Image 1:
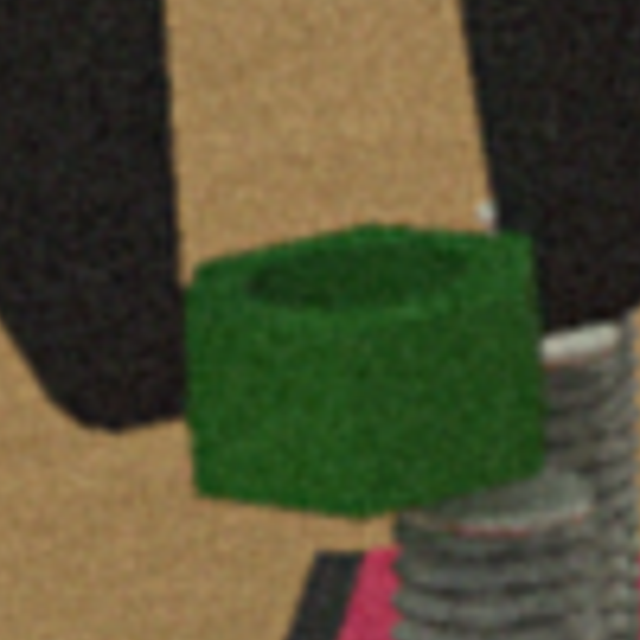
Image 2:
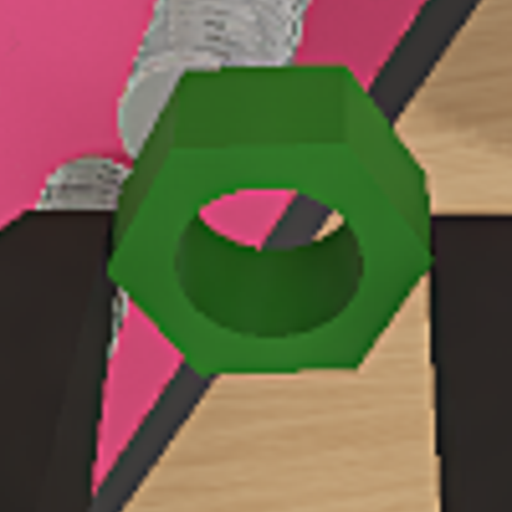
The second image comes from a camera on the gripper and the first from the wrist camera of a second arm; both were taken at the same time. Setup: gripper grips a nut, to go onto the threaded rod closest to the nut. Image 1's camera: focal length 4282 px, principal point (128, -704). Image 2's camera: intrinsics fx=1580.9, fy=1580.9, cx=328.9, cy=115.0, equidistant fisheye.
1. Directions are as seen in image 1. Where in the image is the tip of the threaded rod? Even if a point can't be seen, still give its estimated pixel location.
(493, 488)
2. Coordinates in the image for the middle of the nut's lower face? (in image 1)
(375, 455)
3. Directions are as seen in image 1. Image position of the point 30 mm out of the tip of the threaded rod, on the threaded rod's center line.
(487, 86)
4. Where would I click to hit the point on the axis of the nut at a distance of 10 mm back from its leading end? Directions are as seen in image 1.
(361, 323)
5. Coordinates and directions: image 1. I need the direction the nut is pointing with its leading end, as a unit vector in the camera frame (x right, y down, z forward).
[0.11, 0.99, 0.05]
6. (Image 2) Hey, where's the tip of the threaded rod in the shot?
(194, 130)
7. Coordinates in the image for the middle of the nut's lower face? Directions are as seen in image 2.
(273, 179)
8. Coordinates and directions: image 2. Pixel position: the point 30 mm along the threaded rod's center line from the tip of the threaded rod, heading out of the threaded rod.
(132, 329)
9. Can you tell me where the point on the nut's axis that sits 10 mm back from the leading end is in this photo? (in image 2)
(270, 241)
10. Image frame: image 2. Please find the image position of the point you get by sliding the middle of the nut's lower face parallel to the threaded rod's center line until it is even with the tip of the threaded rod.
(276, 164)
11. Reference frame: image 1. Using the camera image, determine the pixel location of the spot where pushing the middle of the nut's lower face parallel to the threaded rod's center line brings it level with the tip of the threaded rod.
(376, 488)
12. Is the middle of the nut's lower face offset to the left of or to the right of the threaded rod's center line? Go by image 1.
Left
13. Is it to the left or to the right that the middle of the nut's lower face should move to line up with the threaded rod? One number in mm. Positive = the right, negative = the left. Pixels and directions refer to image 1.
8.7
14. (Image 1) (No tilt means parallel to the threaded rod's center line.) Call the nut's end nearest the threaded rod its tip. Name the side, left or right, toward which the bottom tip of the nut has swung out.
right
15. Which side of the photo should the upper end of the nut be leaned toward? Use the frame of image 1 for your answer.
The right.
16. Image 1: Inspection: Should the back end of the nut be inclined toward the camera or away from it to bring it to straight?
The back end should be inclined 2° away from the camera.
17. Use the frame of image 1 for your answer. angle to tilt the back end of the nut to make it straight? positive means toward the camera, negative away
-2°
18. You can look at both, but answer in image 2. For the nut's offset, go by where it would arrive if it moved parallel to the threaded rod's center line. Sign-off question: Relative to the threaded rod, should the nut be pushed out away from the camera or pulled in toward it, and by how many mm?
In toward the camera, 1.4 mm
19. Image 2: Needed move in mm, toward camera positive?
1.4 mm
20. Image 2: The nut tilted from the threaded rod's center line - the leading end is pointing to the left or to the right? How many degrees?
Left, 6°
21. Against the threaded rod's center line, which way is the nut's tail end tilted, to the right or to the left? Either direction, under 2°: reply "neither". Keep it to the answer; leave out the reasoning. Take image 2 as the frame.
Right
